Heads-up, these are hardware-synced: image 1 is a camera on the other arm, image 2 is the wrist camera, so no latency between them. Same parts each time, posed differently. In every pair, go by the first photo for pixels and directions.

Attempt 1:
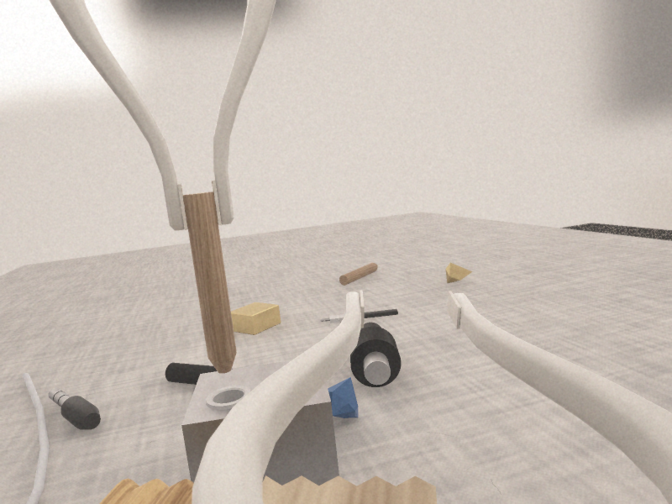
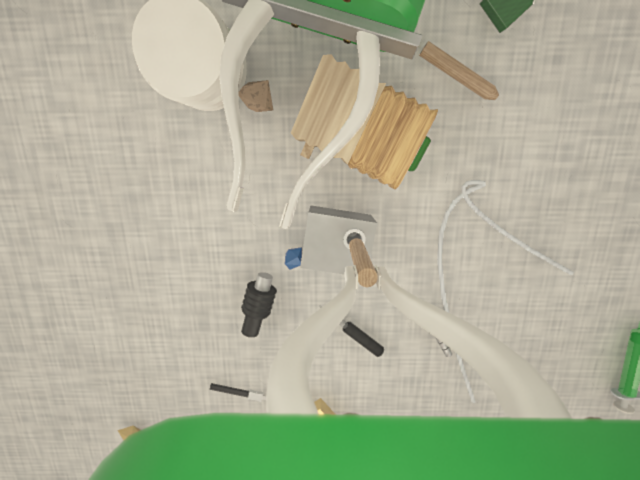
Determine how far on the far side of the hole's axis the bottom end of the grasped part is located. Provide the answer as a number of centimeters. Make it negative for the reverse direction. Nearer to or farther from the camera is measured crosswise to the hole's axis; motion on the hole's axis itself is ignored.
0.0
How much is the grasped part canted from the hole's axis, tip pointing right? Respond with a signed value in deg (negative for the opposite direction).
0
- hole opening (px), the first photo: (228, 395)
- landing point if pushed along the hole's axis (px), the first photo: (228, 395)
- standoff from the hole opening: 0.9 cm

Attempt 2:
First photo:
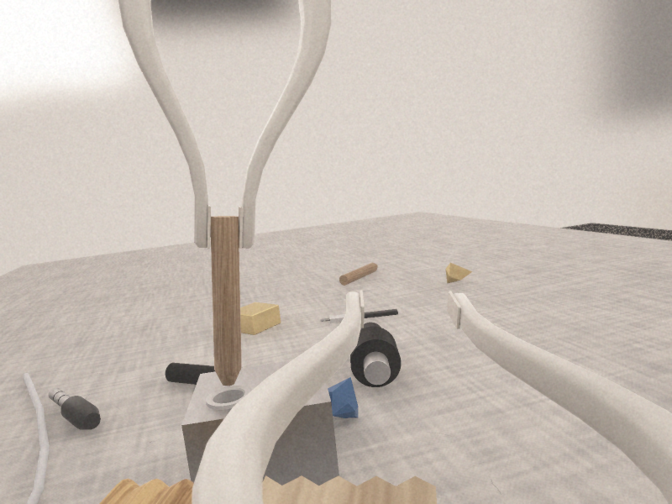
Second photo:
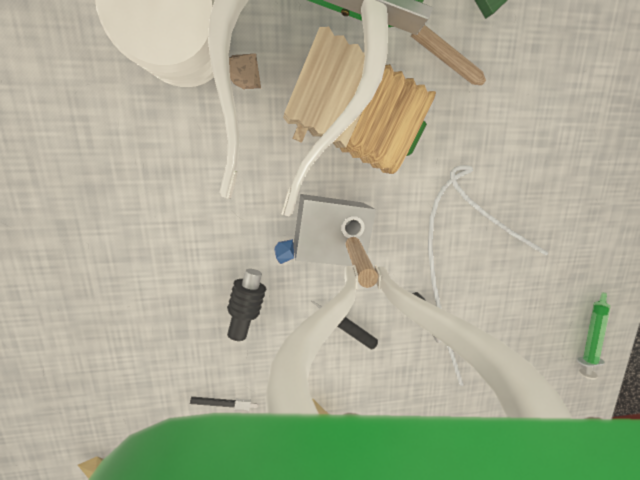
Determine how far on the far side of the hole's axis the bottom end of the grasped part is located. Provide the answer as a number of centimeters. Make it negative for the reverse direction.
0.9
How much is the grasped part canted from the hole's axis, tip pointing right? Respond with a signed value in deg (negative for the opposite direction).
-7
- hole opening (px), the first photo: (228, 395)
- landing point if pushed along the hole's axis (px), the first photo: (228, 384)
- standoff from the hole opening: 0.0 cm
